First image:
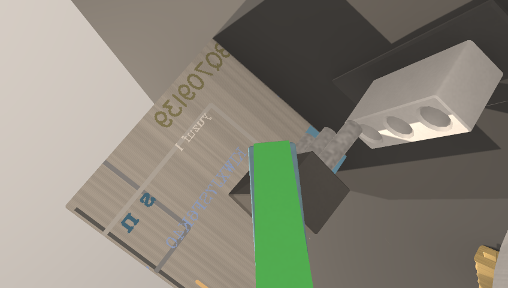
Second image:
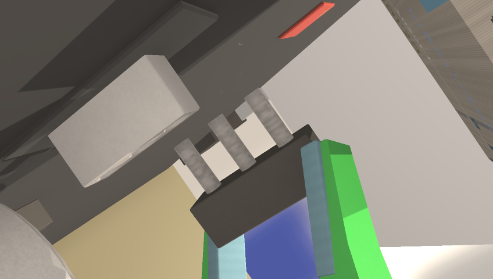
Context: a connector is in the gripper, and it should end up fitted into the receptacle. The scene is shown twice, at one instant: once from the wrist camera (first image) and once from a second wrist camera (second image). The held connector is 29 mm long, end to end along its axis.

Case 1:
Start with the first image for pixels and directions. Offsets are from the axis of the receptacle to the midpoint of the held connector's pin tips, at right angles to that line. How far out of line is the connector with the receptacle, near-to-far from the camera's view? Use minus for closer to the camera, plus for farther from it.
+14.7 mm
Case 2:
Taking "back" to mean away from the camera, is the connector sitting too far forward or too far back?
too far back
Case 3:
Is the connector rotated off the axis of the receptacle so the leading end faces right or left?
Right
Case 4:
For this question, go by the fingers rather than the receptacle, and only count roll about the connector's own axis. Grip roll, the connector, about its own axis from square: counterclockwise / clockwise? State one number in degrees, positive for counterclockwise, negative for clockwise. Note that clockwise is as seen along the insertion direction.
-30
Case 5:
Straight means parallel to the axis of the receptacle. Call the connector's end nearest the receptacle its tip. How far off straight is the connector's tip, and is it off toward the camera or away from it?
2°, away from the camera
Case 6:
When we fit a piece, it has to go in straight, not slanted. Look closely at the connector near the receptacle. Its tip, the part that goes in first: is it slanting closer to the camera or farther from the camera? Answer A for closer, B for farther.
B
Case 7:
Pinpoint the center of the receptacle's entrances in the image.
(397, 127)
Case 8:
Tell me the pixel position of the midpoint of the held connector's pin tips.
(330, 133)
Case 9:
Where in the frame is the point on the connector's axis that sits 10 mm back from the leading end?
(309, 158)
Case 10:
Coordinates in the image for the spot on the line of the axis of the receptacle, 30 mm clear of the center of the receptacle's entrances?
(333, 228)
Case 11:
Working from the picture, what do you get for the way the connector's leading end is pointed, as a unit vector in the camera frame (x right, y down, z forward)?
[0.63, -0.71, 0.31]
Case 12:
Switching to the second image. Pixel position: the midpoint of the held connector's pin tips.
(214, 118)
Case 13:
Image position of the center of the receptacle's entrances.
(142, 148)
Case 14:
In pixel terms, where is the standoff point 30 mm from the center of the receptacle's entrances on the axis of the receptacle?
(207, 242)
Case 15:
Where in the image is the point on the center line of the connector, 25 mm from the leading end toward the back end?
(269, 194)
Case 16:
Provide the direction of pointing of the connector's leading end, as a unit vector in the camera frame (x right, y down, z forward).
[-0.58, -0.81, -0.09]
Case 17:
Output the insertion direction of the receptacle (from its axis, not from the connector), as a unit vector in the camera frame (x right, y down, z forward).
[-0.57, -0.82, -0.01]
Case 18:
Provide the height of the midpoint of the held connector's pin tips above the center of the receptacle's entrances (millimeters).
4.2 mm
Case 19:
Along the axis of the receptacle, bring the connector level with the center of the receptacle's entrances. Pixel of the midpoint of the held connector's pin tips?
(205, 105)
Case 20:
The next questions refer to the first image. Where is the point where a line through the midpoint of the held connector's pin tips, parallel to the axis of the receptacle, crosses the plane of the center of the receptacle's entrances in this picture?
(338, 121)
